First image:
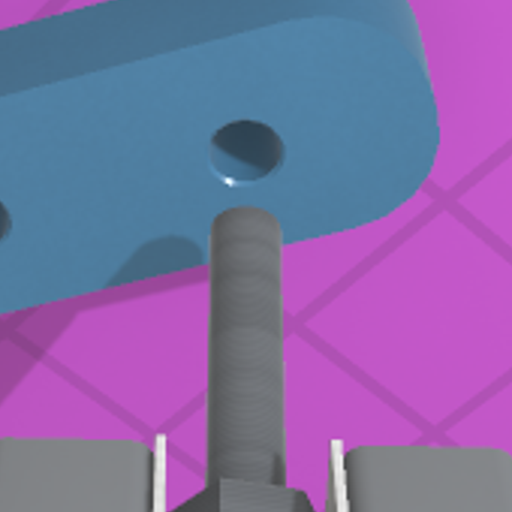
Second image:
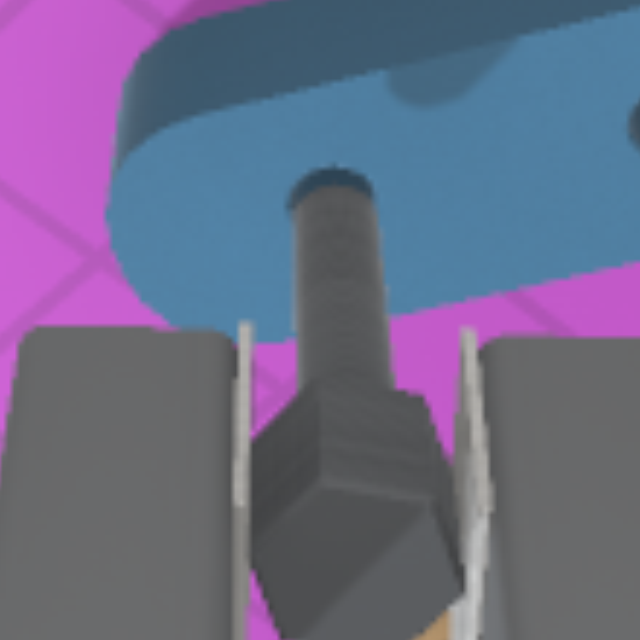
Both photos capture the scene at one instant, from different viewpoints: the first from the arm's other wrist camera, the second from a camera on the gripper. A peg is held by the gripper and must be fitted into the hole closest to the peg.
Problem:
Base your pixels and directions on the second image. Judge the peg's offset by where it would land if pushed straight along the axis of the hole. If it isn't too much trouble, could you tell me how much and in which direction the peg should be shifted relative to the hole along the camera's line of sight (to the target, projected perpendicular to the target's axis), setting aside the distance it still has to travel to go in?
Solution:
3.8 mm away from the camera
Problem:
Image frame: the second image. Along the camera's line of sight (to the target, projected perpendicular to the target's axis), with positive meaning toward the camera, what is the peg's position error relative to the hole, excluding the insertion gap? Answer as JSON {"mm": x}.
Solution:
{"mm": 3.8}
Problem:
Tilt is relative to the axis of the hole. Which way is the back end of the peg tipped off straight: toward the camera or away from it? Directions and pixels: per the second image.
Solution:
The back end is tipped toward the camera.
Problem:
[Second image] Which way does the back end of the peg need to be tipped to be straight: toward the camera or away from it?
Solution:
The back end needs to be tipped away from the camera.
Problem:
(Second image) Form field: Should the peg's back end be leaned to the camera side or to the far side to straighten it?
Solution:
The back end should be leaned 11.2° to the far side.
